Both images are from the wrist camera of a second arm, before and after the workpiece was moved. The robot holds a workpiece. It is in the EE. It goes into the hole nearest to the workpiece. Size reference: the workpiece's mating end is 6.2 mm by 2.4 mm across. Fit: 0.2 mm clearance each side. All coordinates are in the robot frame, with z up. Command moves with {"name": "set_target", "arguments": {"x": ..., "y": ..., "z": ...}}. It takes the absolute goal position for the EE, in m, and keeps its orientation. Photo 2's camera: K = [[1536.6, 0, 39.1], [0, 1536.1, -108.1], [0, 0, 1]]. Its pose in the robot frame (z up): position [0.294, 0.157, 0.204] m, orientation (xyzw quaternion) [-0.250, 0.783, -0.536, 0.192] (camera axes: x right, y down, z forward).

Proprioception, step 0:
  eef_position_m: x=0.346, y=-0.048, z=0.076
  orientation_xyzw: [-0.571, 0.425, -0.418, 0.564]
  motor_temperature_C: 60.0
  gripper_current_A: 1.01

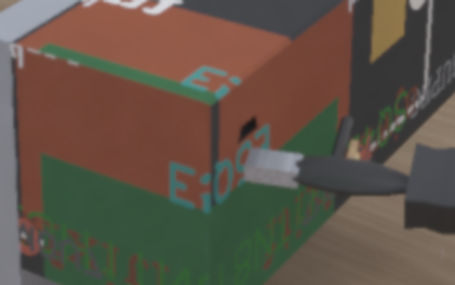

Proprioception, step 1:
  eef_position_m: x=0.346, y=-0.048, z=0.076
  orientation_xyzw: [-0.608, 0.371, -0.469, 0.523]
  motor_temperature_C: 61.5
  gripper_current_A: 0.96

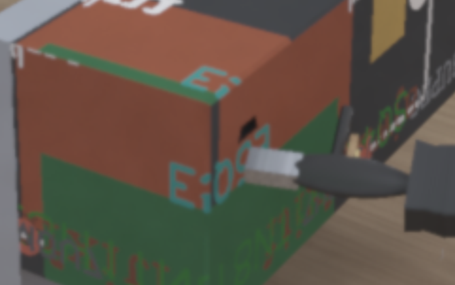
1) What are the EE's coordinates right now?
x=0.346, y=-0.048, z=0.076
